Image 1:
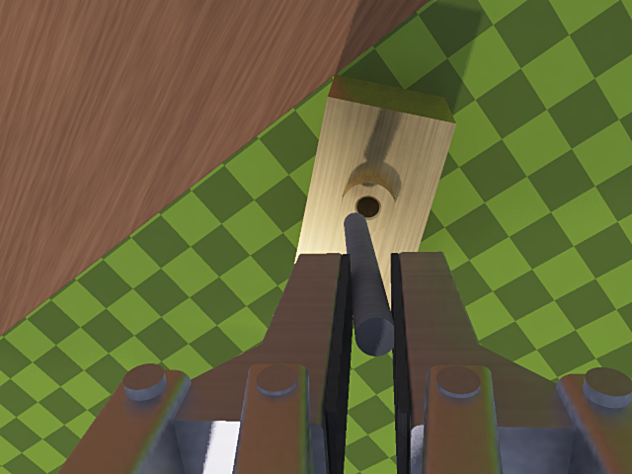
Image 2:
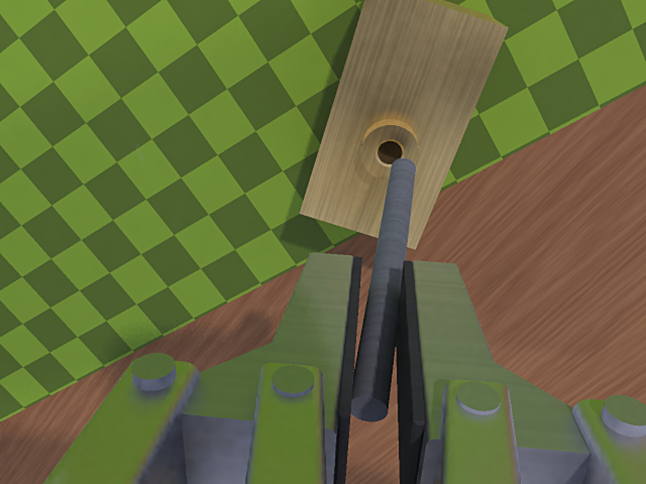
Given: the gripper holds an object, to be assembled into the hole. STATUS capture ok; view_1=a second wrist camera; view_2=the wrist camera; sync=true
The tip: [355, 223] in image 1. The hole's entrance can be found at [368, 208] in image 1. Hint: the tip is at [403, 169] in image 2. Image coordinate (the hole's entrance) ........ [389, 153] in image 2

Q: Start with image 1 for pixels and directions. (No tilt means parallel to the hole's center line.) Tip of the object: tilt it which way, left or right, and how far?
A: 4° to the right
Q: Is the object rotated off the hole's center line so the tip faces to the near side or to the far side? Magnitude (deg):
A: 12° to the far side
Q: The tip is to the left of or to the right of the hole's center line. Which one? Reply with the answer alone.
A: left
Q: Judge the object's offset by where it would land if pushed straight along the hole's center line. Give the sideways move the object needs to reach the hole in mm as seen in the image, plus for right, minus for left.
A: +2.9 mm
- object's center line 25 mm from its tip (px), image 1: [360, 252]
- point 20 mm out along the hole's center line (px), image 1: [366, 243]
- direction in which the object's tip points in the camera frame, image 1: [0.02, -0.25, 0.97]
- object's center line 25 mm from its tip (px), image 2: [393, 235]
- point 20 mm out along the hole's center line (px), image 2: [390, 183]
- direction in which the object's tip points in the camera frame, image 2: [0.18, -0.60, 0.78]
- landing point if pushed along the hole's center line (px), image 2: [402, 155]
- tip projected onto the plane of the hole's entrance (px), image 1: [356, 207]
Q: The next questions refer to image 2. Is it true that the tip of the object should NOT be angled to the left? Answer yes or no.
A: no
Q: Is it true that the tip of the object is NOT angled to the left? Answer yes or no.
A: yes
